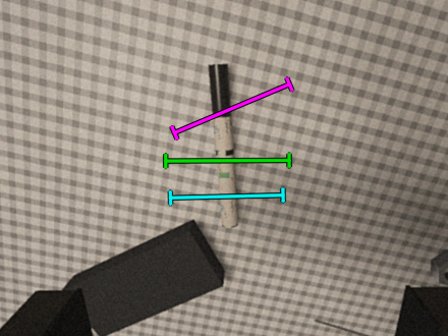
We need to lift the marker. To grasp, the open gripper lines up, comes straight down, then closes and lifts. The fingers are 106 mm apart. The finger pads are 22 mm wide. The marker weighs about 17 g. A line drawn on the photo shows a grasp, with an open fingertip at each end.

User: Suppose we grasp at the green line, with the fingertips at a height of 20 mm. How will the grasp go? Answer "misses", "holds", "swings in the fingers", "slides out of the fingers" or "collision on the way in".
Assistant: misses
